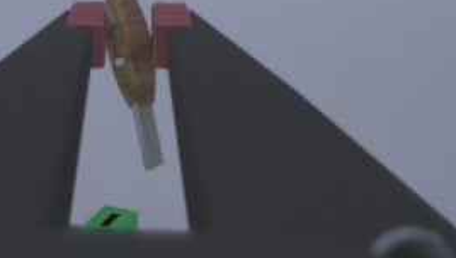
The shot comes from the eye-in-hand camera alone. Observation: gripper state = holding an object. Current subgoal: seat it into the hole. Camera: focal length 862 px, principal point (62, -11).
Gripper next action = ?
Swing the object's upper end 12° right and 13° closer to the camera, pivoting on its tip. Turn it 4° counterclockwise, as seen from its upper end. Shift the object 8 mm left and 1 mm closer to the camera. Then slide it straight in.
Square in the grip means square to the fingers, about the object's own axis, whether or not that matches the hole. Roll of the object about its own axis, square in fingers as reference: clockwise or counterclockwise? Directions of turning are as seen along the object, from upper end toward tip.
clockwise
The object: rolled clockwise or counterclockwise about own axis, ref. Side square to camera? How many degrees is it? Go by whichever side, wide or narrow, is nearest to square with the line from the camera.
clockwise, 28°
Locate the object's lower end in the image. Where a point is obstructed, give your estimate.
(154, 167)
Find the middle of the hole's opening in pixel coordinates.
(109, 219)
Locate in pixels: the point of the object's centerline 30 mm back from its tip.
(123, 12)
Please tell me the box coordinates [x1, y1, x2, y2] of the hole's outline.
[99, 212, 120, 227]
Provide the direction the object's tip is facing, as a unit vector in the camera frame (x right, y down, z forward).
[0.19, 0.98, -0.06]
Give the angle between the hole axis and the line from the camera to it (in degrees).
65°
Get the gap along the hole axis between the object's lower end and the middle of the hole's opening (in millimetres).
10 mm
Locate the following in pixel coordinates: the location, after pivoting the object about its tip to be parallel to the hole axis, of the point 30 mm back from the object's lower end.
(157, 12)
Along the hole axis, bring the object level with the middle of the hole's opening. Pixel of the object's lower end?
(153, 218)
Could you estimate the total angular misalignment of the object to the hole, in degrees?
18°
